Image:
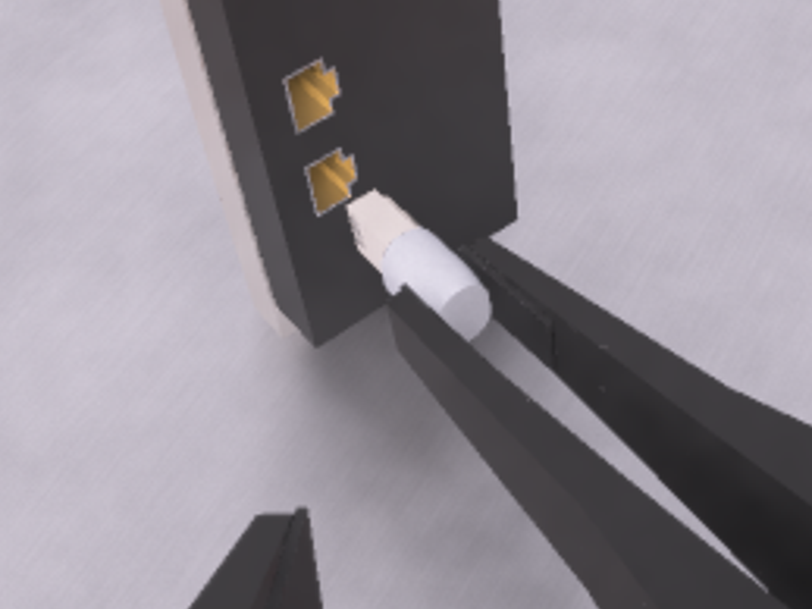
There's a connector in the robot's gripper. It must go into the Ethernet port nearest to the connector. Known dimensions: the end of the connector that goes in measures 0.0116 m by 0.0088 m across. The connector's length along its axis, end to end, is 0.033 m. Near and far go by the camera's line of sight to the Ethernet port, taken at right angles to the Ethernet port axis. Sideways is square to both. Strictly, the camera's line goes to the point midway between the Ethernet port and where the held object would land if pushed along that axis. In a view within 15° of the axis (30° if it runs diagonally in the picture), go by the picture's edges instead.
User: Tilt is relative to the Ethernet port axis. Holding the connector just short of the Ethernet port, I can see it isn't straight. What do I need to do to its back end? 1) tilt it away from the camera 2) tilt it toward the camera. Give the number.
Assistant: 1

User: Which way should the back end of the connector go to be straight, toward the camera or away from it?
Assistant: Away from the camera, by 4°.

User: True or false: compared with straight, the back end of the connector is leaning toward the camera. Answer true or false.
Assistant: true

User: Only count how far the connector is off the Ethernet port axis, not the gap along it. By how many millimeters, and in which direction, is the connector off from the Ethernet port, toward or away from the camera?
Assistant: 4.3 mm away from the camera

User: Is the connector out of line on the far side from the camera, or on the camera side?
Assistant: On the far side from the camera, 4.3 mm.
